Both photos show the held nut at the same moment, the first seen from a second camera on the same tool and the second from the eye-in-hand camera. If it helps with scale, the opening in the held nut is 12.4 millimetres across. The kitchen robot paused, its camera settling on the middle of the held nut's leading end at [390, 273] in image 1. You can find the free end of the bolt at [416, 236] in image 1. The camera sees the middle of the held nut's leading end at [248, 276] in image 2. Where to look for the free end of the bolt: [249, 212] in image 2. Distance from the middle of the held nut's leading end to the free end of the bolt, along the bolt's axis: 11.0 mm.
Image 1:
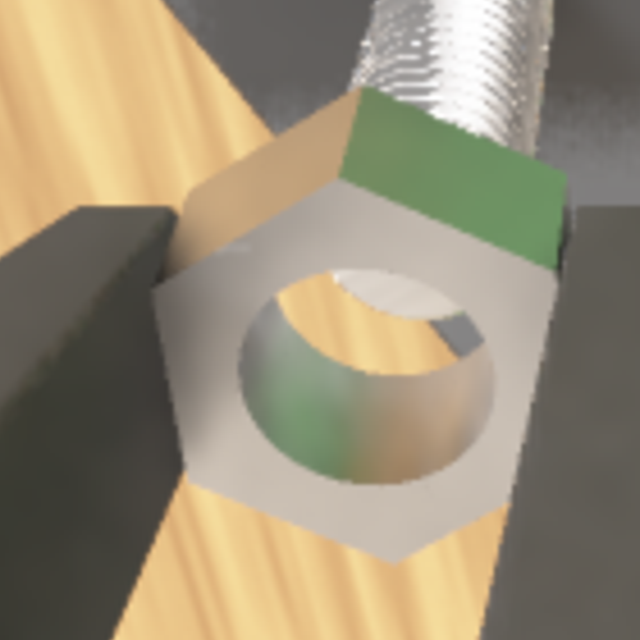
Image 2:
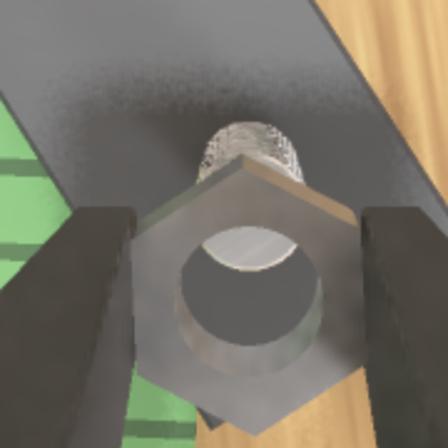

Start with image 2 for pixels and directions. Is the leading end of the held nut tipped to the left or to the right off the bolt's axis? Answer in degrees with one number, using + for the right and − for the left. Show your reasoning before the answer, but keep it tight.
Leading end at [248, 276]
10 mm back along its center line: [248, 301]
If it were straight, that would be at [248, 301]
The difference has a component of 0.1 px to the left
At about 11.99 px/mm, that's 0.1 / 11.99 = 0.0 mm
Its tail end leans asin(0.0 / 10) = 0° that way
=> 0
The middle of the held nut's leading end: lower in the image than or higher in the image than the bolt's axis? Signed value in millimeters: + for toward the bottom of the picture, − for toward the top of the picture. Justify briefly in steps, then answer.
Leading end at [248, 276], bolt at [249, 212]
Gap along the axis ≈ 11.0 mm
Pushed straight on, it lands at [248, 253]
Its miss has a component of 40.8 px toward the bottom of the picture
Scale that way ≈ 10.24 px/mm
Offset = 40.8 / 10.24 = 4.0 mm
=> +4.0
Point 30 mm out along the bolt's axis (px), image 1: [348, 555]
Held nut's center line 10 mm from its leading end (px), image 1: [367, 378]
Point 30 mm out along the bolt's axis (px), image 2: [249, 275]
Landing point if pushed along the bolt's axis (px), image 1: [413, 173]
